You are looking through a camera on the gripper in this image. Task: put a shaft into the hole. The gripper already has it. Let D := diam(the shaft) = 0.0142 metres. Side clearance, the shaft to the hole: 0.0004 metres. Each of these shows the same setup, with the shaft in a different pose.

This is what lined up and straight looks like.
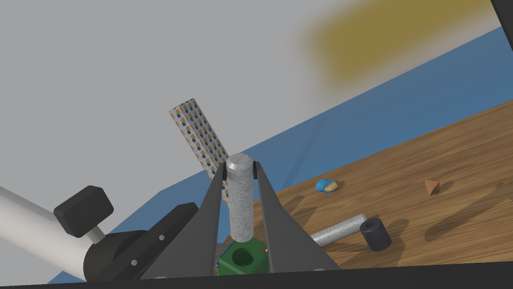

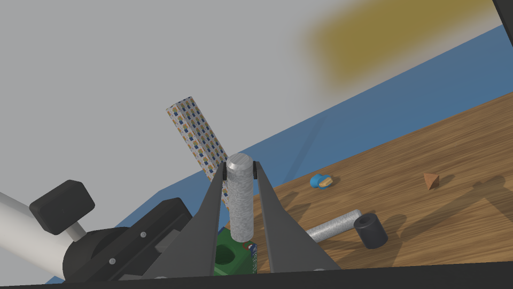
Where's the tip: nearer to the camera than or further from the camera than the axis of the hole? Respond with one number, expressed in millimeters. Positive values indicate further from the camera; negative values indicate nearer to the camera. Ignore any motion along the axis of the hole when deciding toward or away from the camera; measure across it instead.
11.3

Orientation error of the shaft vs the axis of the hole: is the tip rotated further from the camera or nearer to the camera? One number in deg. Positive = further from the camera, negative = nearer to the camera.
0

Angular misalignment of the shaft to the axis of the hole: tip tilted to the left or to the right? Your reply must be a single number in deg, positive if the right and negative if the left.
0

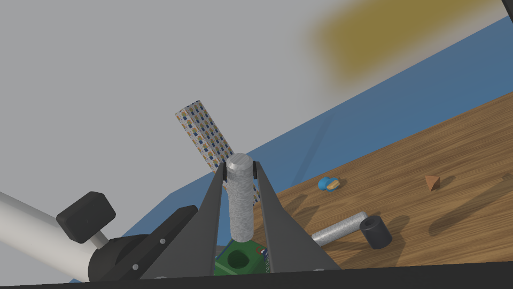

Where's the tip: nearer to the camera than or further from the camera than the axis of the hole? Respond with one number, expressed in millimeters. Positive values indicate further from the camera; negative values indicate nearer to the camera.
0.5

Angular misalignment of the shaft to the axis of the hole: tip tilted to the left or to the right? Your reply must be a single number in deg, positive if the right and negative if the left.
-2

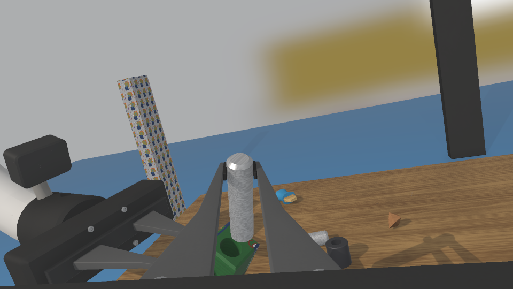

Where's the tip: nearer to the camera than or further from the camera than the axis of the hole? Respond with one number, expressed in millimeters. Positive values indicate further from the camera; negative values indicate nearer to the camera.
1.1

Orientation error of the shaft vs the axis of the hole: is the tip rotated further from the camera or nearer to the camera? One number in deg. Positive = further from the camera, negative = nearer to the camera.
6

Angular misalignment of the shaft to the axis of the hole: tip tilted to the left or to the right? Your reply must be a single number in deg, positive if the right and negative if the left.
18
